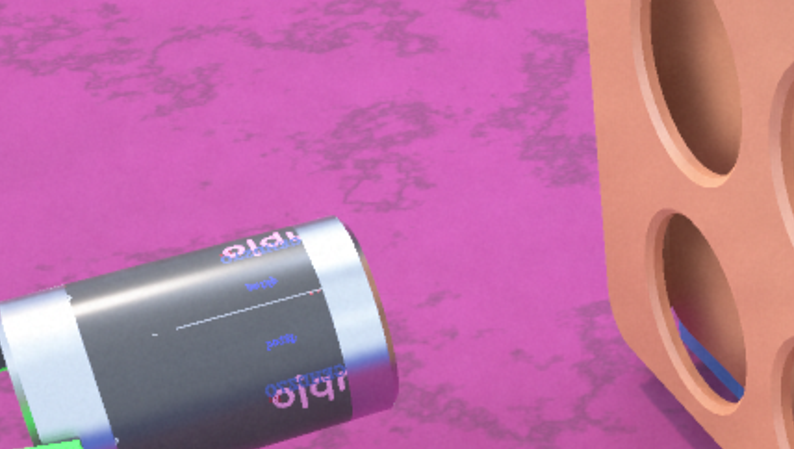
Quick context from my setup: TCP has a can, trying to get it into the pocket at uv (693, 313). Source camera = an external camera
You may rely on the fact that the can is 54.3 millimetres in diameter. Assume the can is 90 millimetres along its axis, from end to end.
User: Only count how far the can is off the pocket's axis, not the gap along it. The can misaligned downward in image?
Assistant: No
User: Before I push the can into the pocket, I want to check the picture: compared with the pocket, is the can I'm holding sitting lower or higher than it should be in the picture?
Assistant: higher
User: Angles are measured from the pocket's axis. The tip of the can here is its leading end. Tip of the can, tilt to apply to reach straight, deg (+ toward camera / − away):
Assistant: -2°
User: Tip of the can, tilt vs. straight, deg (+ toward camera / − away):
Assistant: 2°
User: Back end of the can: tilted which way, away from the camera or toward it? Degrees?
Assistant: Away from the camera, 2°
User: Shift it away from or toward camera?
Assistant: Toward
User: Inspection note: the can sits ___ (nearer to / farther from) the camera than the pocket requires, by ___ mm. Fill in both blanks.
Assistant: Farther from, 12 mm
